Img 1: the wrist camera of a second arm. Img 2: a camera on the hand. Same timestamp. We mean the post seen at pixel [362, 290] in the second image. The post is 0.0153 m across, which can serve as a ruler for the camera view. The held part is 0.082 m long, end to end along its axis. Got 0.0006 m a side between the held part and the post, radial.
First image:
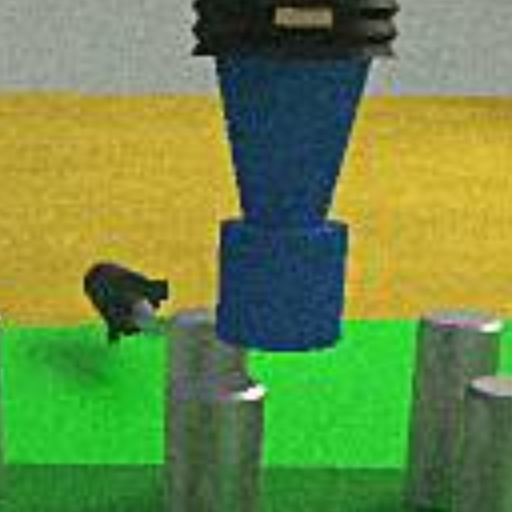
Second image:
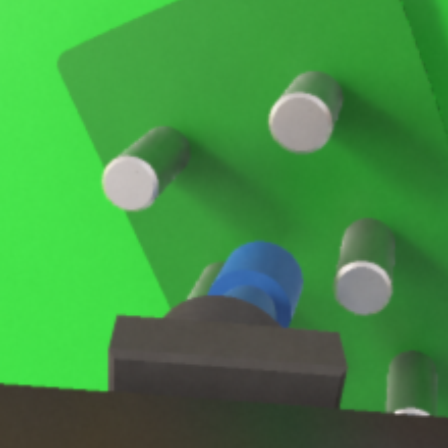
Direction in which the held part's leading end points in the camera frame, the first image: [-0.01, 0.92, 0.39]
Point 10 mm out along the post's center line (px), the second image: (359, 307)
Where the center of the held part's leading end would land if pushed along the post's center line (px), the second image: (264, 276)
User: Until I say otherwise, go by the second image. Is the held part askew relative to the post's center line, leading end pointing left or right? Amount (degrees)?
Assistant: Right, 1.3 deg
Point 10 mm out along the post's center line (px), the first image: (217, 317)
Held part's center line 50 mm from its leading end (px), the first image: (294, 14)
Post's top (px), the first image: (215, 382)
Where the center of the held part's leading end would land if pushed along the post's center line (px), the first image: (277, 347)
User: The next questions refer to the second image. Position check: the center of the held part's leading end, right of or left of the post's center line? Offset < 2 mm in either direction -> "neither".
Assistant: Left
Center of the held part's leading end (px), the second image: (263, 278)
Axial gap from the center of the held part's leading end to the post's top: 1 mm
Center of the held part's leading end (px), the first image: (278, 338)
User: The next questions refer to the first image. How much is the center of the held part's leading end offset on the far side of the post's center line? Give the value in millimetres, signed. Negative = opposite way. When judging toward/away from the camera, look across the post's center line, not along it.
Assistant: 24
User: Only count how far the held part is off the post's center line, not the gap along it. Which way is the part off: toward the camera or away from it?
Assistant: Away from the camera, 24 mm.
